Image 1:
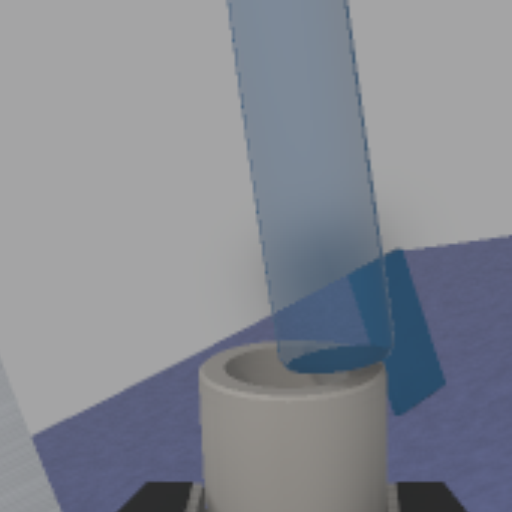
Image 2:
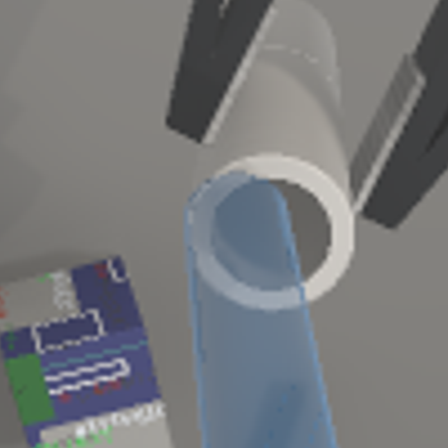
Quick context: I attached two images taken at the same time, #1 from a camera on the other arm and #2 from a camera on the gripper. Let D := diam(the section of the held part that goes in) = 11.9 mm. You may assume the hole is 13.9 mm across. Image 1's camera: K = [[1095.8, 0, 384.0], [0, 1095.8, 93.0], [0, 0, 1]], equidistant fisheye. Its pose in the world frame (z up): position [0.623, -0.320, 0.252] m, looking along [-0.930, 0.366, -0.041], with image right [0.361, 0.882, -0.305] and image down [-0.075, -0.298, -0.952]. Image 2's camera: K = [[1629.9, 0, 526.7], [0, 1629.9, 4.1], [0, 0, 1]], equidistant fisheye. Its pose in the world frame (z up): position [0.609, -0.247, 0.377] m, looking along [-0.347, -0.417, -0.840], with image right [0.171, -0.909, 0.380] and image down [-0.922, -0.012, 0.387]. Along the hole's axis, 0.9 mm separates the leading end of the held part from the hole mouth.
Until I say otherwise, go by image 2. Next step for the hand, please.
Swing the held part's tail end 5.5 degrees to the left and 6.5 degrees nearer to the camera, pivoting on its tip. Shift the held part 4.1 mm to the right and 2.5 mm further from the camera. Then push it straight in.
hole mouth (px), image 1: [292, 365]
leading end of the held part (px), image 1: [338, 359]
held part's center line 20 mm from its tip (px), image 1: [309, 164]
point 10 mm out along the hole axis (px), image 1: [290, 271]
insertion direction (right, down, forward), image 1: [0.00, 1.00, 0.07]
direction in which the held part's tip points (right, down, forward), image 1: [0.14, 0.99, 0.01]
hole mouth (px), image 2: [270, 235]
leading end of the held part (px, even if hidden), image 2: [235, 216]
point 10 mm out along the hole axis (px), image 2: [270, 269]
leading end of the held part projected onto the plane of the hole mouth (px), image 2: [235, 213]
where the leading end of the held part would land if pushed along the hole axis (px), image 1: [338, 367]
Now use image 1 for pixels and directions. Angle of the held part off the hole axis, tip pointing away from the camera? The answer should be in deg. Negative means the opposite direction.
-4.1
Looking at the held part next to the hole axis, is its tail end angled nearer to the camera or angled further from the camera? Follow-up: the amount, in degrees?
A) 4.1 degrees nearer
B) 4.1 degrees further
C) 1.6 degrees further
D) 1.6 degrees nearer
B
